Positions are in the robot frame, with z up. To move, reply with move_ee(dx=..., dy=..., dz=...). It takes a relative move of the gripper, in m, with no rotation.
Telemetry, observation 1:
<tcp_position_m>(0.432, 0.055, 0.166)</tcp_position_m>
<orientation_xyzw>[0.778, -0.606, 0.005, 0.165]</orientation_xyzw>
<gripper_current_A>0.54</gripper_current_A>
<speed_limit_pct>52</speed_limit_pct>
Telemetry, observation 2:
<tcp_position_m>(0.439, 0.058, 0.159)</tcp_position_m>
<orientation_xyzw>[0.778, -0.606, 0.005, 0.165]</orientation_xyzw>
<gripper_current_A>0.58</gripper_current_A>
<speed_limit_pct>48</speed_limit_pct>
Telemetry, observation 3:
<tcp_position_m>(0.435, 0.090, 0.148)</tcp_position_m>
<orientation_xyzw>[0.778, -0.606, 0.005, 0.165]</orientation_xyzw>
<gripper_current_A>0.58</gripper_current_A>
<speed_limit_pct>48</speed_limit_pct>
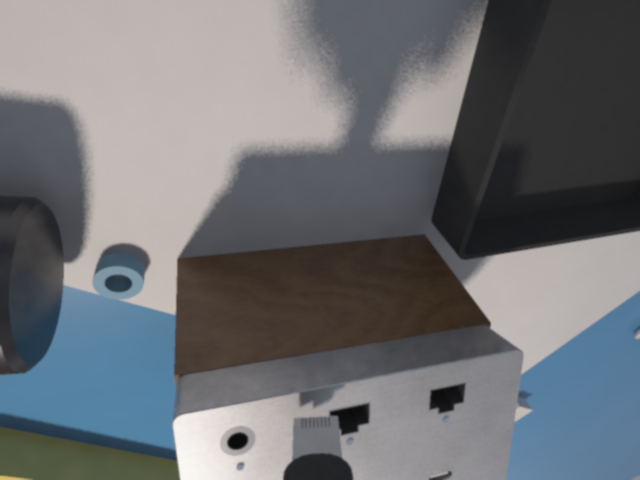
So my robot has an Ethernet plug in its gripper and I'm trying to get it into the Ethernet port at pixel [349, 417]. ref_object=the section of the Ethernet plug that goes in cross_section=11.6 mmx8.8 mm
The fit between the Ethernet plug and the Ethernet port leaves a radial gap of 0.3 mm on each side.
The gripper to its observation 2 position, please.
move_ee(dx=0.004, dy=-0.032, dz=0.011)
